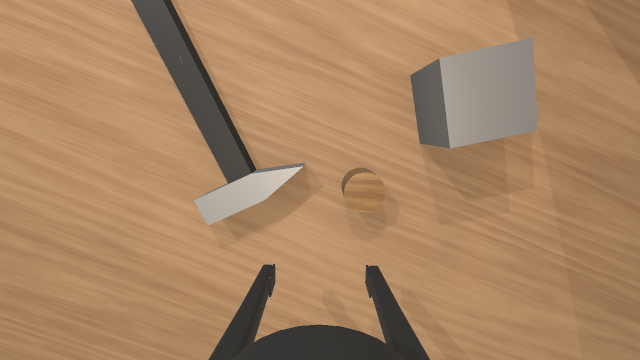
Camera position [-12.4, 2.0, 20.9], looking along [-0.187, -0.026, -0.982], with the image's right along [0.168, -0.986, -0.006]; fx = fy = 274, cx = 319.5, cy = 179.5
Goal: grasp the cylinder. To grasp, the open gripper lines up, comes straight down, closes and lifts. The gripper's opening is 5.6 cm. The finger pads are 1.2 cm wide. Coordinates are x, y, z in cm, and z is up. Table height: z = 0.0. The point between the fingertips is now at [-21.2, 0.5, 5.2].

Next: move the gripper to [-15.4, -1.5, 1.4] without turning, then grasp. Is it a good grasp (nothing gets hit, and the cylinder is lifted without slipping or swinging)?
Yes.

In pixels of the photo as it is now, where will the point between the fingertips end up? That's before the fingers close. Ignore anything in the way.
[361, 177]

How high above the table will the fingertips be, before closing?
1.4 cm

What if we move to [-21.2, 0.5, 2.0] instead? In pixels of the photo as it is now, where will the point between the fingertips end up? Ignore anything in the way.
[321, 250]

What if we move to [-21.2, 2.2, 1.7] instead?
[298, 245]

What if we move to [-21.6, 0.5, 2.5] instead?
[319, 259]

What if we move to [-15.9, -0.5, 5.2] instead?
[352, 195]

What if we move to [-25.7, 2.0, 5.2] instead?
[287, 332]

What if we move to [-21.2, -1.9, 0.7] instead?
[351, 248]

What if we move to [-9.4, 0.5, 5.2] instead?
[356, 76]
